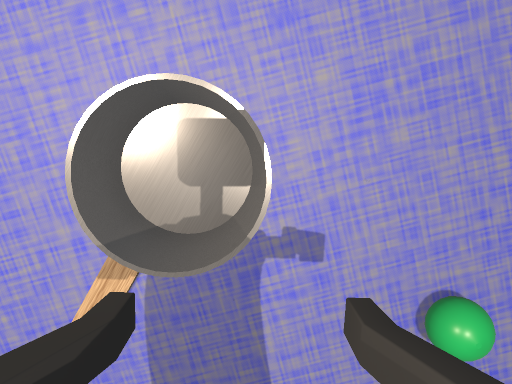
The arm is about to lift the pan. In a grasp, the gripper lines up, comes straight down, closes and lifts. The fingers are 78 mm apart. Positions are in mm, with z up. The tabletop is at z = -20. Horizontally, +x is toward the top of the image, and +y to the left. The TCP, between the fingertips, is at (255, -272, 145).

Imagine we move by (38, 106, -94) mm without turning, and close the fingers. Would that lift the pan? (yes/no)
no

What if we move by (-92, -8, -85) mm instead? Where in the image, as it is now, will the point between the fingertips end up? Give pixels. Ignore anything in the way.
(255, 379)

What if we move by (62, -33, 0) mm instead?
(334, 145)
